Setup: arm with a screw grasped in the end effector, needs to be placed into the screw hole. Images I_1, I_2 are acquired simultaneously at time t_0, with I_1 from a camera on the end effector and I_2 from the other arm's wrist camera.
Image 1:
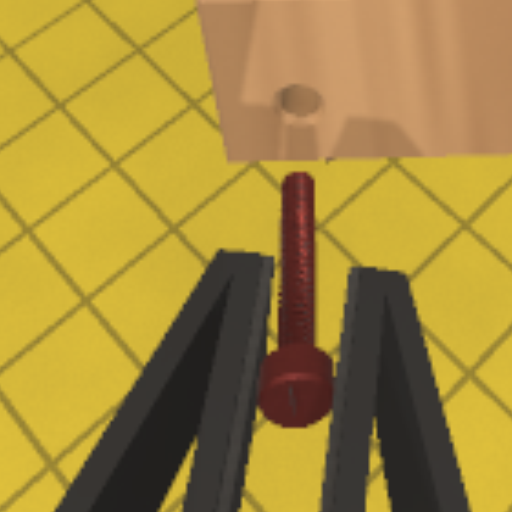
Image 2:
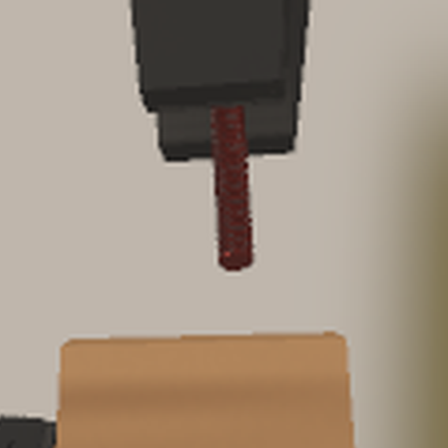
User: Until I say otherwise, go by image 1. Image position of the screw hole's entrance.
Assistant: (299, 105)

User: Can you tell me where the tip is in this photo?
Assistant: (298, 183)

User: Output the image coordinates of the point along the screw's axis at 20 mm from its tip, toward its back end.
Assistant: (296, 398)

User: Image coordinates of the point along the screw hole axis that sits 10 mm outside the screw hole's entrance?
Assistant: (282, 194)

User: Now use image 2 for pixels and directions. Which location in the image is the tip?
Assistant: (236, 262)

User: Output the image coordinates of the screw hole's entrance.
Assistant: (234, 367)

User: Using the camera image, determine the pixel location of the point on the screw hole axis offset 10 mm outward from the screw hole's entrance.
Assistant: (231, 237)

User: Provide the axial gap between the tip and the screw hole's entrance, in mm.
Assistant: 8.4 mm

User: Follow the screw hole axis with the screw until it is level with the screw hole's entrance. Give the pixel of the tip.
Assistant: (239, 372)

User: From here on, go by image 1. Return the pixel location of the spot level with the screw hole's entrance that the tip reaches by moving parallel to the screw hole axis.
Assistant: (310, 108)

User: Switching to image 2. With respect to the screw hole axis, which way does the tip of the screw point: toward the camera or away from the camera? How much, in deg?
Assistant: Toward, 7.8°

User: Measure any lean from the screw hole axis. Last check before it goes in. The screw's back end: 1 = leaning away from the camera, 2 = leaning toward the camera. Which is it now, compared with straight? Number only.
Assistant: 1

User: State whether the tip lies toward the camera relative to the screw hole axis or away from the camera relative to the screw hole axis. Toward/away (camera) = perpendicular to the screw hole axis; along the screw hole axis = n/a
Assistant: Away

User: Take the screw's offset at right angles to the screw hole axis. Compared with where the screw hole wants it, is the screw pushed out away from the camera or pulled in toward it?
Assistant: Pushed out

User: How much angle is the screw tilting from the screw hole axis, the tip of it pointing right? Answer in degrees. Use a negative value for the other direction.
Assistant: 1.6
